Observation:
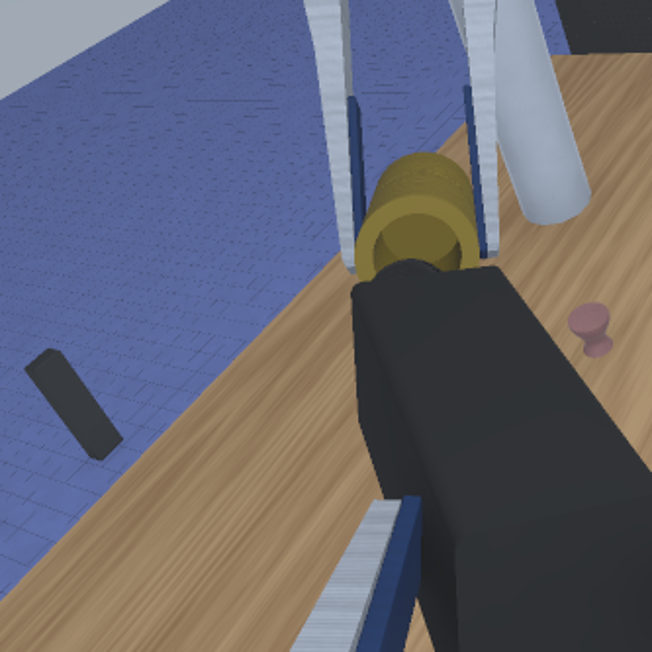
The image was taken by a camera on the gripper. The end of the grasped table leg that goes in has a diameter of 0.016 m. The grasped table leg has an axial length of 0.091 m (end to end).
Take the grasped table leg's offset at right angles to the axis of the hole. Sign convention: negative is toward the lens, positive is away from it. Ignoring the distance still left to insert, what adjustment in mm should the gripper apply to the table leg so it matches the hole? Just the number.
-3

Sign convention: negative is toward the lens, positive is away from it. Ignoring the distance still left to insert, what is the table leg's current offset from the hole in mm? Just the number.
3

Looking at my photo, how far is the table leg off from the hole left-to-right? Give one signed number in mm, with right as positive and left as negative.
-1 mm

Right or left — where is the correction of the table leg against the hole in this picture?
Right

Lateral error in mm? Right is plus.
-1 mm

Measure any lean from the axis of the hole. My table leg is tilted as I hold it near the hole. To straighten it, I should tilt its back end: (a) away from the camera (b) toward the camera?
a

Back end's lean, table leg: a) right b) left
a

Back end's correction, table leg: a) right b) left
b

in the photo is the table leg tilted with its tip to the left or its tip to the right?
left
